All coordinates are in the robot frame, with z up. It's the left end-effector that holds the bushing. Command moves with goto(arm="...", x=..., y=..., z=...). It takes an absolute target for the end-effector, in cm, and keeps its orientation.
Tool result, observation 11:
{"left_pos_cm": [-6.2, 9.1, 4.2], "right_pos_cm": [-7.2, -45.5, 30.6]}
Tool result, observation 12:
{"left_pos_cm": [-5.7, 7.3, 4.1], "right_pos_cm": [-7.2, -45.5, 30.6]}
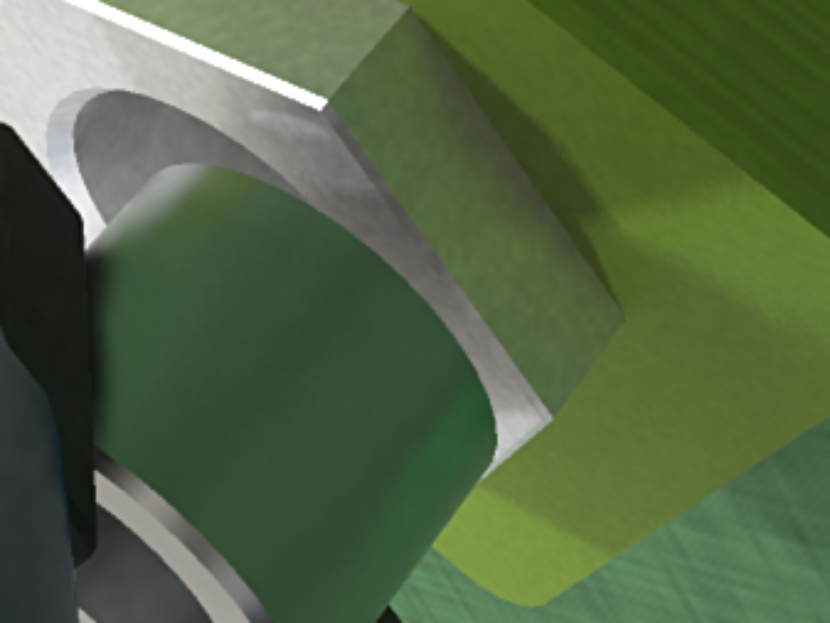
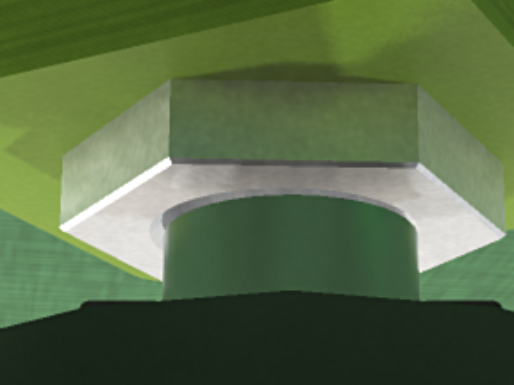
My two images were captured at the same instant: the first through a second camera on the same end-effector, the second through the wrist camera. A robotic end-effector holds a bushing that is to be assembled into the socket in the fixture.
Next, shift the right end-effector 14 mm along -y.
goto(arm="right", x=-7.2, y=-46.9, z=30.6)
